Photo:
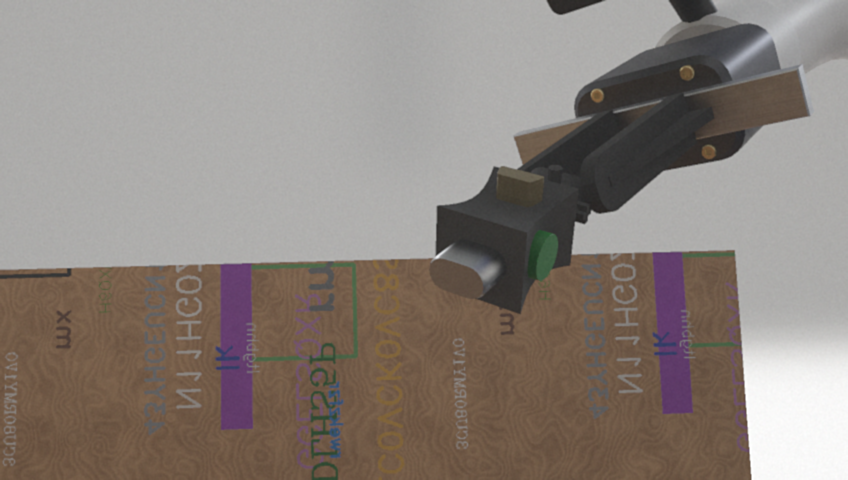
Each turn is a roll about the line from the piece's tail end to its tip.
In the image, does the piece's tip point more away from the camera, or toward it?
toward
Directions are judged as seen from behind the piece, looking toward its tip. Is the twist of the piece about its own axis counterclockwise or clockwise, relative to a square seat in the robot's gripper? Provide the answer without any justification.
counterclockwise
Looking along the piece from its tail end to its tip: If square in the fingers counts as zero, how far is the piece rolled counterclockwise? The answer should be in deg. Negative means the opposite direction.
25
